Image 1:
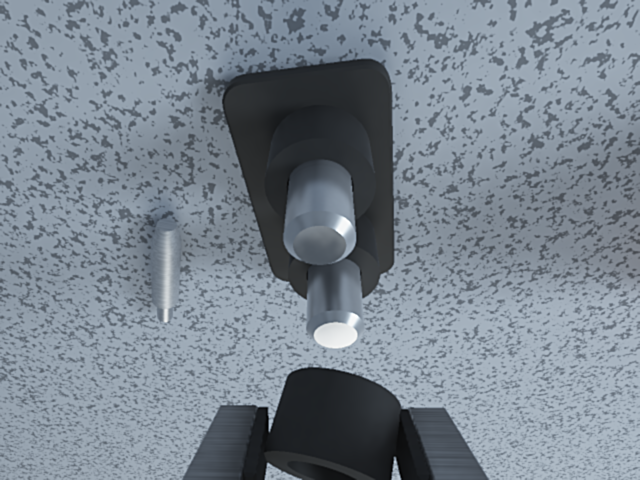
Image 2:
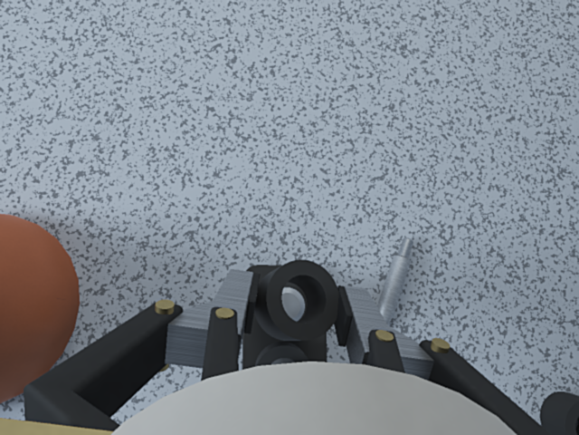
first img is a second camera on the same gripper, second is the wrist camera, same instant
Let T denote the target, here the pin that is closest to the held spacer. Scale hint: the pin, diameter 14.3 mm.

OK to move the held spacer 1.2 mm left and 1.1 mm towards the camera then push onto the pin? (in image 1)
No. Swing the held spacer's tail end 15 degrees right and 8 degrees towards the camera, pivoting on its leading end. Then make that move, and guide it straight on.
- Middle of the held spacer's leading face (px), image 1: x=342, y=393
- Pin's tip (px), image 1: x=335, y=335
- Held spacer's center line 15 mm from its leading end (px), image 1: x=325, y=468
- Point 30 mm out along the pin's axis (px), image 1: x=339, y=470
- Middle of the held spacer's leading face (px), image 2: x=287, y=303
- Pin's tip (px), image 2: x=287, y=306
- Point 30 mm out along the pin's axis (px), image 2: x=294, y=308
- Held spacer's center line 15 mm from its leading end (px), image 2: x=302, y=299
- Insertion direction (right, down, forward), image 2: [-0.08, 0.21, 0.98]
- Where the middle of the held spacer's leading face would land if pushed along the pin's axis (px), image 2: x=284, y=303
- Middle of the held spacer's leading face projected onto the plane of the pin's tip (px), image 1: x=340, y=338

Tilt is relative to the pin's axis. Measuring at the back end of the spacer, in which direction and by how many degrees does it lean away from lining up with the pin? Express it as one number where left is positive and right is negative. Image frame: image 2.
-15°

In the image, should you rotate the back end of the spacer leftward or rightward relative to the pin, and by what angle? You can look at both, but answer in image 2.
Leftward, 15°
